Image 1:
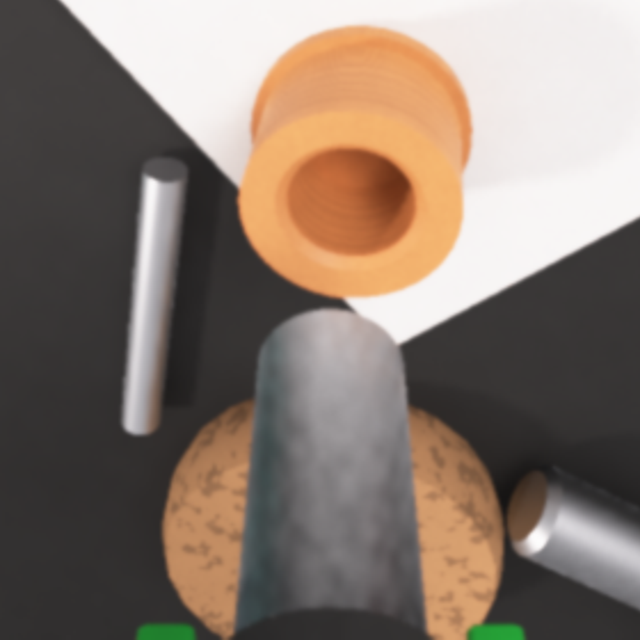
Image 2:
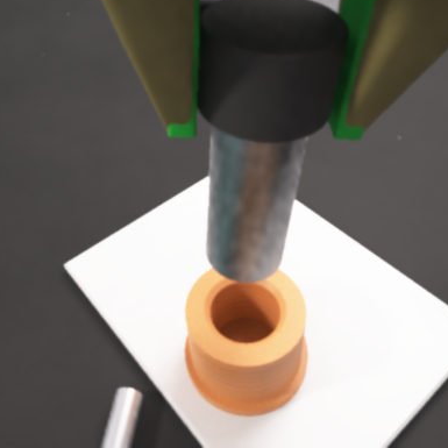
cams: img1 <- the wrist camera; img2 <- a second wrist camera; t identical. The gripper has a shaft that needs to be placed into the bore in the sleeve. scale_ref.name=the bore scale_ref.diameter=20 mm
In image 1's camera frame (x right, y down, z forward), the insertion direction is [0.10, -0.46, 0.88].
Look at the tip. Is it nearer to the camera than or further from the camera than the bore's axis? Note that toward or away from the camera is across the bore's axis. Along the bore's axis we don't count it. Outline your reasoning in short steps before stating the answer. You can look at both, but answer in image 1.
Image 1: tip at (330, 356), bore at (350, 209)
Image 2: tip at (243, 256), bore at (244, 307)
Let g be the gap along the axis, d the offset away from image 1's camera, and s the offset to the right in image 1
s ≈ 0.0 mm
In image 1 it looks 18.9 mm out along the axis: 0.57 g + 0.82 d = 18.9
In image 2 it looks 11.9 mm out along the axis: 0.54 g - 0.84 d - 0.03 s = 11.9
Solving: g = 27.8 mm, d = 3.7 mm
Final answer: Further
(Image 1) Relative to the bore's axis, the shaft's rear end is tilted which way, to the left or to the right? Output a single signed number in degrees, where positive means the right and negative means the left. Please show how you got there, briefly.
Tip at (330, 356)
30 mm back along its center line: (330, 560)
If it were straight, that would be at (302, 562)
The difference has a component of 27.4 px to the right
At about 9.83 px/mm, that's 27.4 / 9.83 = 2.8 mm
Its rear end leans asin(2.8 / 30) = 5° that way, so its tip points to the left
Final answer: 5
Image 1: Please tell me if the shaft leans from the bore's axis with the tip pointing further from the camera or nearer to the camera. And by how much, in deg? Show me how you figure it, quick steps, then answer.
If it were straight, the shaft would be seen about 43° from end-on
It's seen about 42° from end-on
Its rear end leans 43 - 42 = 1° nearer to the camera, so its tip points further from the camera
Final answer: Further, 1°
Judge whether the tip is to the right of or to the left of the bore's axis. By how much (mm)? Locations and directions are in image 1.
0.0 mm
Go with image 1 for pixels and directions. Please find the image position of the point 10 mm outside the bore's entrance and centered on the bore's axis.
(345, 249)
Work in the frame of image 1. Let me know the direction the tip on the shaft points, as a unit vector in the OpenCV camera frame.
[0.00, -0.45, 0.89]
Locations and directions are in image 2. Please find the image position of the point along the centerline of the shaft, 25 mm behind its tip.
(253, 178)
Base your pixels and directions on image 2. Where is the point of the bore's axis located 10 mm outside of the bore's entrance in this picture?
(244, 287)
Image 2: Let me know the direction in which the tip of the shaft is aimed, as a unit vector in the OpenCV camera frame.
[-0.02, 0.76, 0.65]
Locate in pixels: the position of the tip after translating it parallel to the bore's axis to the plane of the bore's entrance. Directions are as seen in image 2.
(244, 319)
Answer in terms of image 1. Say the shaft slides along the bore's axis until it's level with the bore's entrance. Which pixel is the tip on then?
(347, 229)
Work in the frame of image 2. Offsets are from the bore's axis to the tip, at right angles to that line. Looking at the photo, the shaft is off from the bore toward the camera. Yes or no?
Yes
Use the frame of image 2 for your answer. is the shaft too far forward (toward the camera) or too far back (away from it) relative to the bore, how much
too far forward, 3.7 mm
